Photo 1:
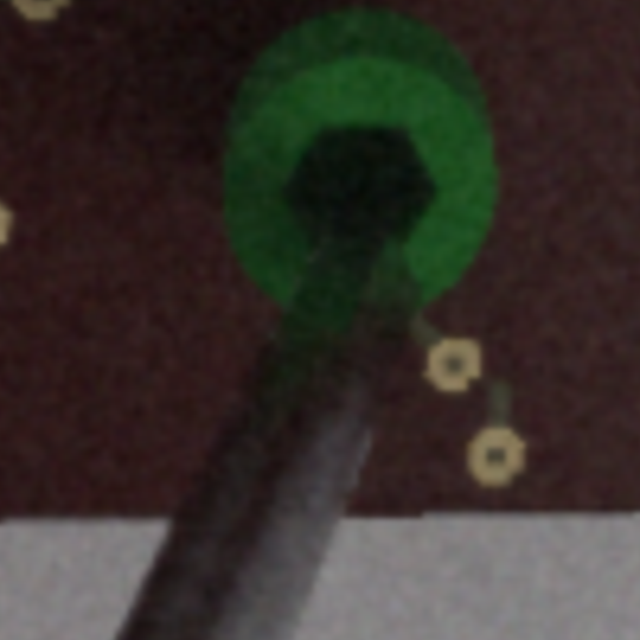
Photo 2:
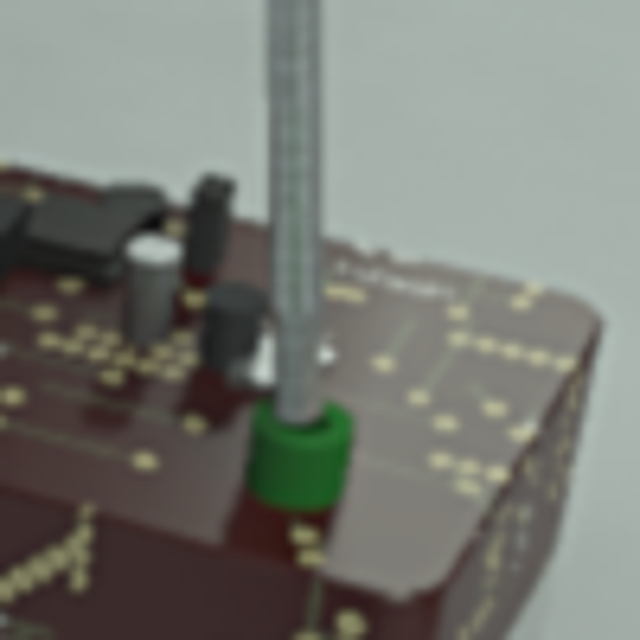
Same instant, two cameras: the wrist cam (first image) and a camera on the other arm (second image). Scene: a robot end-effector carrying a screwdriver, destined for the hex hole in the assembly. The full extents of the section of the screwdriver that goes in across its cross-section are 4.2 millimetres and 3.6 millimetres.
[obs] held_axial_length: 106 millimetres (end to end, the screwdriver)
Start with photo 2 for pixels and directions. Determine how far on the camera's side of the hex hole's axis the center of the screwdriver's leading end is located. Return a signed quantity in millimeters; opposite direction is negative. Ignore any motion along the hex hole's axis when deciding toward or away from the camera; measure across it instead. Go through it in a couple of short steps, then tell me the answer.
Photo 2: tip at x=297, y=413, hex hole at x=303, y=420
Photo 1: tip at x=358, y=290, hex hole at x=360, y=191
Let g be the gap along the axis, d the offset away from photo 2's camera, and s the offset to the right in photo 2
s ≈ -0.6 mm
In photo 2 it looks 0.4 mm out along the axis: 0.87 g + 0.49 d = 0.4
In photo 1 it looks 3.0 mm out along the axis: 0.29 g - 0.94 d - 0.16 s = 3.0
Solving: g = 1.9 mm, d = -2.5 mm
Final answer: 2.5
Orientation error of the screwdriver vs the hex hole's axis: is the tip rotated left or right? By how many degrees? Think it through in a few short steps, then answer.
Tip at x=297, y=413
30 mm back along its center line: x=294, y=68
If it were straight, that would be at x=349, y=76
The difference has a component of 55.5 px left
At about 13.34 px/mm, that's 55.5 / 13.34 = 4.2 mm
Its rear end leans asin(4.2 / 30) = 8° that way, so its tip points right
Final answer: 8 degrees right
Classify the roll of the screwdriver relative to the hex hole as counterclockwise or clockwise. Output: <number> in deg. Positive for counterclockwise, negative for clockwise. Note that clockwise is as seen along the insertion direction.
4
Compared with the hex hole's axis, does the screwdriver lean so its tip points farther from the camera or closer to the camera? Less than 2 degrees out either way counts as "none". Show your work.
If it were straight, the screwdriver would be seen about 60° from end-on
It's seen about 63° from end-on
Its rear end leans 63 - 60 = 3° farther from the camera, so its tip points closer to the camera
Final answer: Closer
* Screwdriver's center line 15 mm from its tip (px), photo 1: x=285, y=456
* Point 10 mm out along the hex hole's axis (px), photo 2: x=320, y=313
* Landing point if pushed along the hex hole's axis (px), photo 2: x=294, y=434
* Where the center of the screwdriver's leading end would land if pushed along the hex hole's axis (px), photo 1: x=358, y=271
